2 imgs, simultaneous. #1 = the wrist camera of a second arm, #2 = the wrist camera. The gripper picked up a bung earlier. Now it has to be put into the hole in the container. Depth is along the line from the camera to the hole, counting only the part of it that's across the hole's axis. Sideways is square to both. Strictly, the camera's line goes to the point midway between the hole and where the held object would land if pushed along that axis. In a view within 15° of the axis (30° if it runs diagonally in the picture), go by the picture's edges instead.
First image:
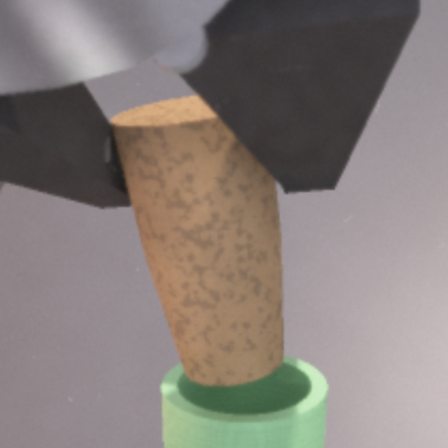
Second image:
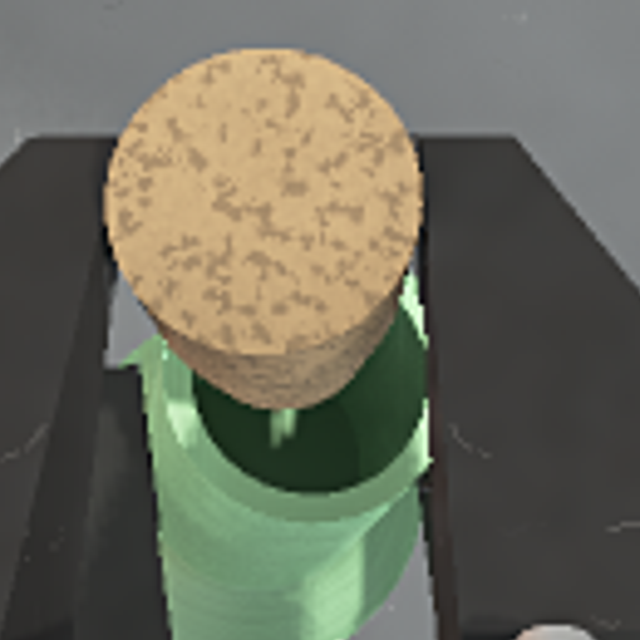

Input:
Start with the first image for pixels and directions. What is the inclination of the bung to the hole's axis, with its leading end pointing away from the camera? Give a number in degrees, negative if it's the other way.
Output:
1
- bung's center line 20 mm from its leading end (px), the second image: (275, 269)
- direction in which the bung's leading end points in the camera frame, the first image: [0.12, 0.87, 0.48]
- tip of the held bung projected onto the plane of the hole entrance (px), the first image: (234, 370)
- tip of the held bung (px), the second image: (282, 317)
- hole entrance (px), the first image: (244, 383)
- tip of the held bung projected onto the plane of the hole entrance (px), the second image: (280, 321)

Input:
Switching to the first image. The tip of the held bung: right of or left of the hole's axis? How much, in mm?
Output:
1.9 mm left

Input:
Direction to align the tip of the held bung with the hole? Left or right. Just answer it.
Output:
right
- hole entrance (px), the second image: (311, 372)
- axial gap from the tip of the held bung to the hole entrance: 1.5 mm
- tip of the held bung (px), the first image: (234, 362)

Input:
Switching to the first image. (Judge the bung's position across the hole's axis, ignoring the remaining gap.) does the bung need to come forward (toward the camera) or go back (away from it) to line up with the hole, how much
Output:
forward, 5.6 mm

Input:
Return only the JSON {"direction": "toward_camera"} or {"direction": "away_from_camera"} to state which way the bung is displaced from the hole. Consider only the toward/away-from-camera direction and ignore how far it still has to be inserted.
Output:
{"direction": "away_from_camera"}
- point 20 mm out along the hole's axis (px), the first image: (245, 273)
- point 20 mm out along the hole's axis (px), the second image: (340, 319)
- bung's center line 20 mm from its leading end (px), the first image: (215, 256)

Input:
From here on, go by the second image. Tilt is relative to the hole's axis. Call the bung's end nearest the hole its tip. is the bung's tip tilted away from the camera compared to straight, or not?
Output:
yes

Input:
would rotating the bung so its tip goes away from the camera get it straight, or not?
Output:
no

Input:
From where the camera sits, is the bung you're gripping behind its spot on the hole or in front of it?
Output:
Behind

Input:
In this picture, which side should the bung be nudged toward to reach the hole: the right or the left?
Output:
It should be nudged toward the right.
